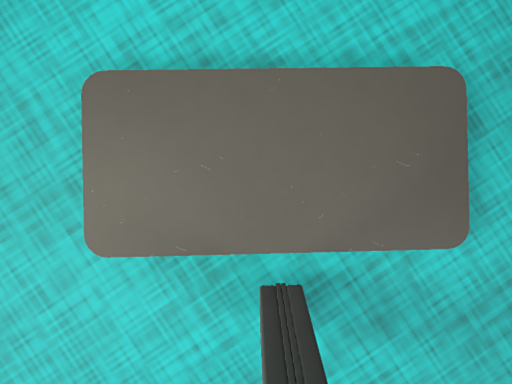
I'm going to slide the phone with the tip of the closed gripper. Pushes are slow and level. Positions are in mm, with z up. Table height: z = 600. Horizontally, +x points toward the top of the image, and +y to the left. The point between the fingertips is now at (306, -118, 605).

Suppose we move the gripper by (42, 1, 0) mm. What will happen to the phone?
It slides along with almost no turn.

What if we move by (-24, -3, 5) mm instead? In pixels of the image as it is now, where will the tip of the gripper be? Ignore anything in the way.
(289, 370)

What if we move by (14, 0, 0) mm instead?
(279, 267)

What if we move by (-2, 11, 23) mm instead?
(251, 345)
